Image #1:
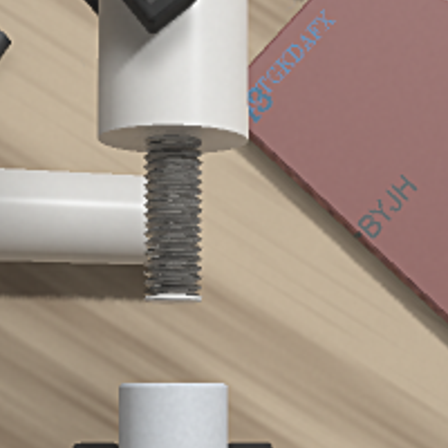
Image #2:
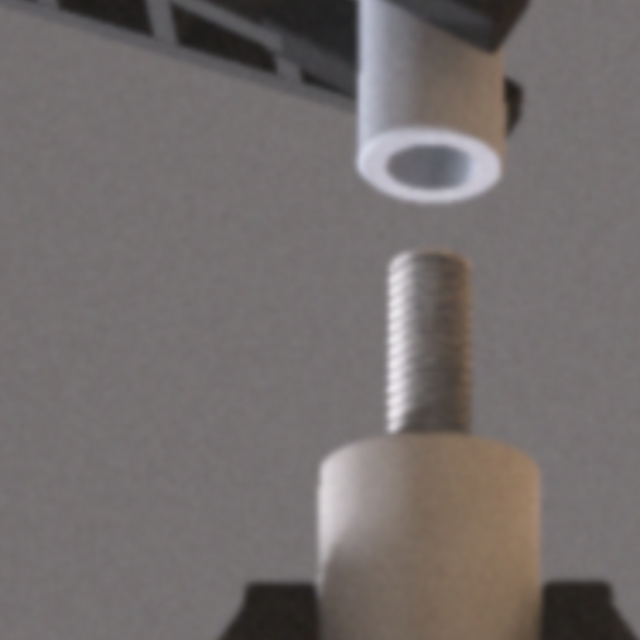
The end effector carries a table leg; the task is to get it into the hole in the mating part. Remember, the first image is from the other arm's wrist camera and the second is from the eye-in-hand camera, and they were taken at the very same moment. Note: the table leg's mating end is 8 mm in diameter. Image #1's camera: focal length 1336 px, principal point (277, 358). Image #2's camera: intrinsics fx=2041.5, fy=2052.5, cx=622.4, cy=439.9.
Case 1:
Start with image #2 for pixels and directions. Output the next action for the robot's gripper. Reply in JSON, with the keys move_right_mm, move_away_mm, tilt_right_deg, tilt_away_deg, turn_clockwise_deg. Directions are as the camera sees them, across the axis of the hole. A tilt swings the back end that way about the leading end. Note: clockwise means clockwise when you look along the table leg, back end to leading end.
{"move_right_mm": 0.0, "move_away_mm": 0.0, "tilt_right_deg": 0, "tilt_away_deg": 0, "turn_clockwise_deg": 0}
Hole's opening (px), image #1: (173, 383)
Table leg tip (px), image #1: (173, 301)
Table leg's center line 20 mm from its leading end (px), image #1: (173, 152)
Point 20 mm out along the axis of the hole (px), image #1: (173, 233)
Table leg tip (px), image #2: (431, 266)
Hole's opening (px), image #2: (431, 167)
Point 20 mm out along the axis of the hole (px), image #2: (431, 352)
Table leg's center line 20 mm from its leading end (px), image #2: (430, 458)
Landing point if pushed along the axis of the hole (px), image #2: (431, 167)
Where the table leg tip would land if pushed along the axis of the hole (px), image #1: (173, 383)
